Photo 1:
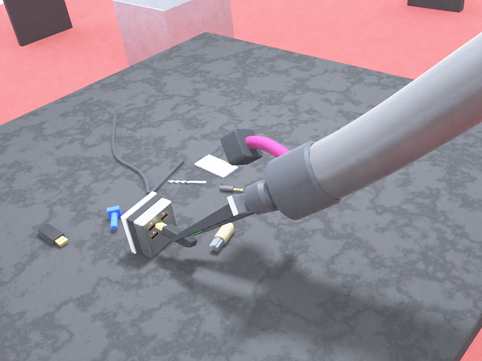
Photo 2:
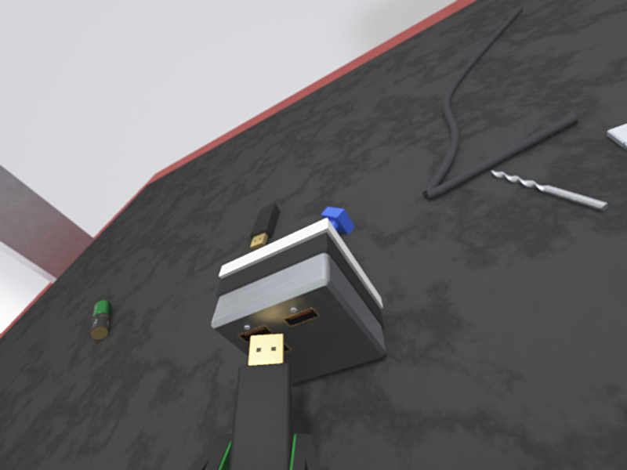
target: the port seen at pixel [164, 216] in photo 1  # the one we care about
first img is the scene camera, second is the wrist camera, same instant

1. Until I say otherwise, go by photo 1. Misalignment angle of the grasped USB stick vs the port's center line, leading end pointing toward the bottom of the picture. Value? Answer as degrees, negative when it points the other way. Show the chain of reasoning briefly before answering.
Leading end at (158, 224)
50 mm back along its center line: (191, 242)
If it were straight, that would be at (190, 237)
The difference has a component of 4.2 px toward the bottom of the picture
At about 0.88 px/mm, that's 4.2 / 0.88 = 4.8 mm
Its tail end leans asin(4.8 / 50) = 6° that way, so its leading end points toward the top of the picture
Answer: -6
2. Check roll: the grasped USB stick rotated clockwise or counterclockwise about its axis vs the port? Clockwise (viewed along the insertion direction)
Clockwise
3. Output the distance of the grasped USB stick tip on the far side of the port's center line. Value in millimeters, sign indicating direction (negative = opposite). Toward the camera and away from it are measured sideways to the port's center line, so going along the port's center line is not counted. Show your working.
Photo 1: leading end at (158, 224), port at (164, 216)
Photo 2: leading end at (267, 337), port at (301, 317)
Let g be the gap along the axis, d the offset away from photo 1's camera, and s the offset downward in photo 1
s ≈ 11.2 mm
In photo 1 it looks -2.8 mm out along the axis: 0.79 g + 0.61 d - 0.01 s = -2.8
In photo 2 it looks -12.2 mm across the axis (right is positive): 0.95 d - 0.3 s = -12.2
Solving: g = 3.8 mm, d = -9.3 mm
Answer: -9.3
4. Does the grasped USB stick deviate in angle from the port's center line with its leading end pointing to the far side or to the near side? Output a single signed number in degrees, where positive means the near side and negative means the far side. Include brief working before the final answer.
If it were straight, the grasped USB stick would be seen about 52° from end-on
It's seen about 59° from end-on
Its tail end leans 59 - 52 = 7° to the far side, so its leading end points to the near side
Answer: 7
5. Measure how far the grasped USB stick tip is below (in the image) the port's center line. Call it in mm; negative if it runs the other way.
11.2
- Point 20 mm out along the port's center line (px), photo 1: (176, 221)
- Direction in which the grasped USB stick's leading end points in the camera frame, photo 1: [-0.82, -0.38, 0.43]
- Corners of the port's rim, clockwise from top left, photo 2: (283, 319), (312, 308), (318, 316), (290, 326)
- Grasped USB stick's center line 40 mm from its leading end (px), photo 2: (261, 467)
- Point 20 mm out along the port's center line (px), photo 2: (298, 368)
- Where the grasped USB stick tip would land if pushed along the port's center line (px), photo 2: (268, 329)
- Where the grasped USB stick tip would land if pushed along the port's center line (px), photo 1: (156, 223)
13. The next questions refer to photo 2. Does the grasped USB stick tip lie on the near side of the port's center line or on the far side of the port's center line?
Far side
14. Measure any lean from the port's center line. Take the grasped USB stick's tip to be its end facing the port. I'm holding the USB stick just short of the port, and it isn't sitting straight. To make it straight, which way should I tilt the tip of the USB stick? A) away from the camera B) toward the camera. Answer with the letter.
A
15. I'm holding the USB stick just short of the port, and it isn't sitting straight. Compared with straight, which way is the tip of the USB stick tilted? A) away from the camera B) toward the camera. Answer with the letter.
B
